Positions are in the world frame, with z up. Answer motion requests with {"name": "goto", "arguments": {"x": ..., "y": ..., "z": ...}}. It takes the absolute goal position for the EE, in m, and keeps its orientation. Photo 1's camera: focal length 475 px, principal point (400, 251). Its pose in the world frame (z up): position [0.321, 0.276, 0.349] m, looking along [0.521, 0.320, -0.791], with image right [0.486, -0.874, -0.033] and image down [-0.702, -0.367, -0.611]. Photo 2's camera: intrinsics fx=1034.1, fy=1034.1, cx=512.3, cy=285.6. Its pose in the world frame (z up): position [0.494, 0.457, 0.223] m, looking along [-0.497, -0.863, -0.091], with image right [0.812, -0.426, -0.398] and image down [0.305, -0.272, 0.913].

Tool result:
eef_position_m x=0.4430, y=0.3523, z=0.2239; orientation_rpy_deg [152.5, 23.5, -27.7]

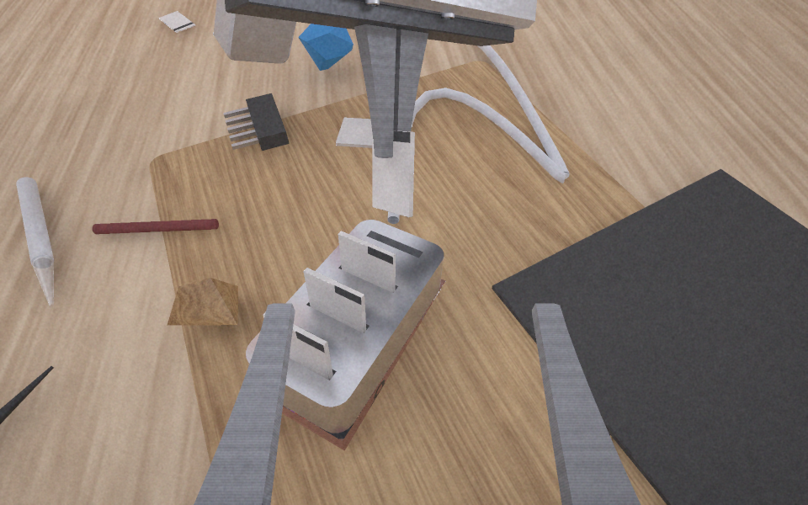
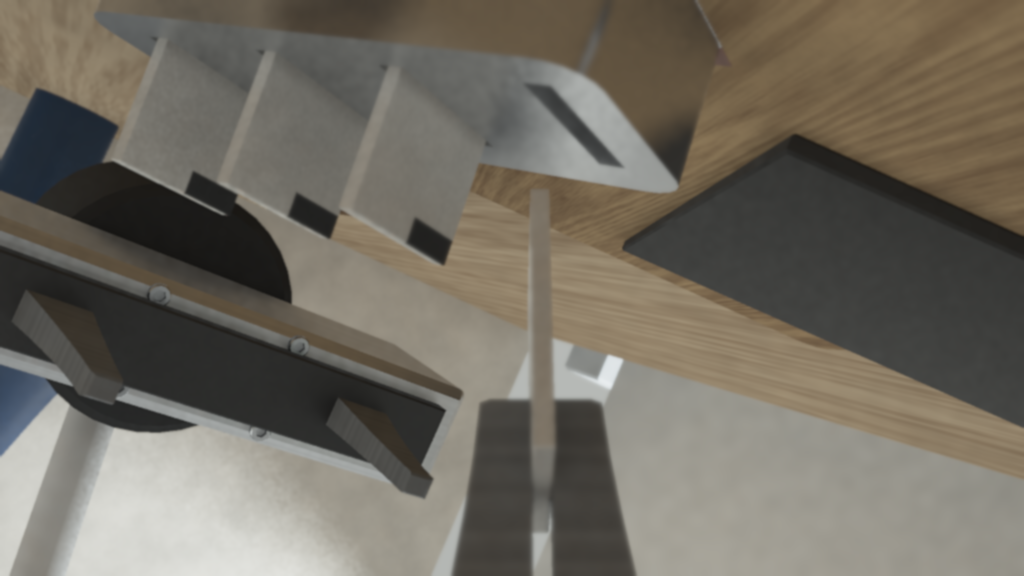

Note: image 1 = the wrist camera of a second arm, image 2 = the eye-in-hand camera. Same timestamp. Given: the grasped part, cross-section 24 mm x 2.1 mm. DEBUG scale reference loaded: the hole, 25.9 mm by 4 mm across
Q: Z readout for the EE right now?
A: 0.2239
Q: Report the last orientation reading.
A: [152.5, 23.5, -27.7]
